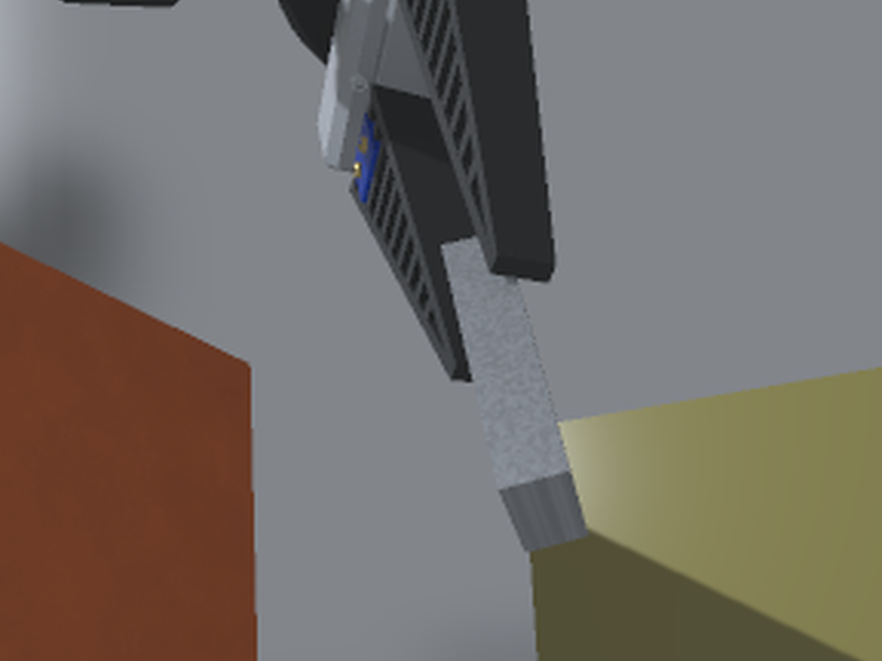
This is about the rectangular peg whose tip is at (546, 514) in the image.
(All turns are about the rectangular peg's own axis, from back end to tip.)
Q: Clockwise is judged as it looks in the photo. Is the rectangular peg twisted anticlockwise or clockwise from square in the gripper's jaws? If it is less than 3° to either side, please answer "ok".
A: Anticlockwise
